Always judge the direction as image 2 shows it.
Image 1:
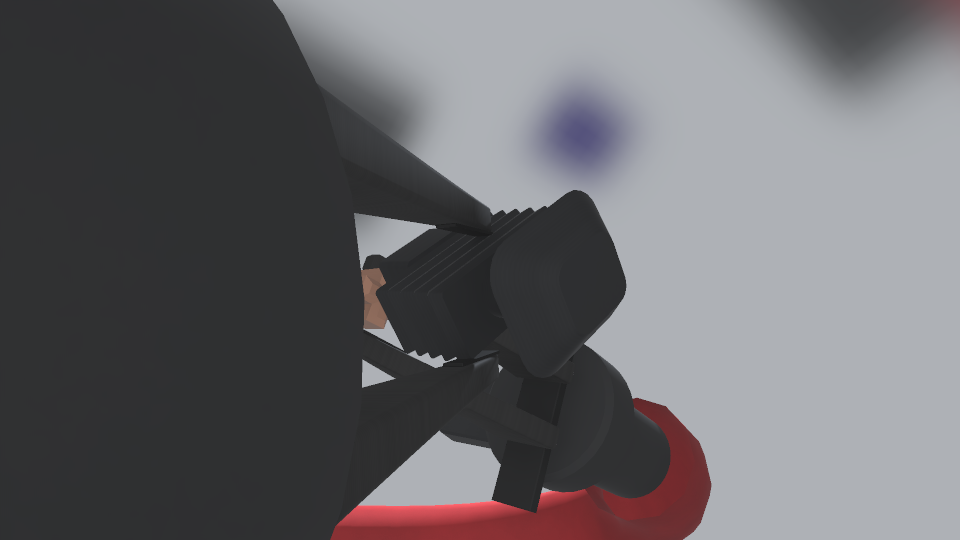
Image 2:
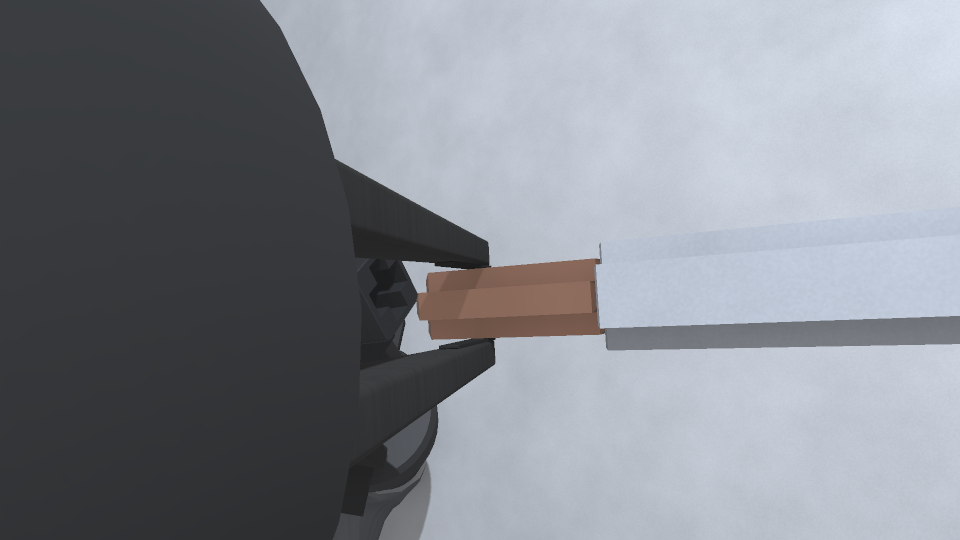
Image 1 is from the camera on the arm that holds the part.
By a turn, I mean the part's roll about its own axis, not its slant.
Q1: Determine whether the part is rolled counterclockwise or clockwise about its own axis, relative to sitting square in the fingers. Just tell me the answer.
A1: Clockwise
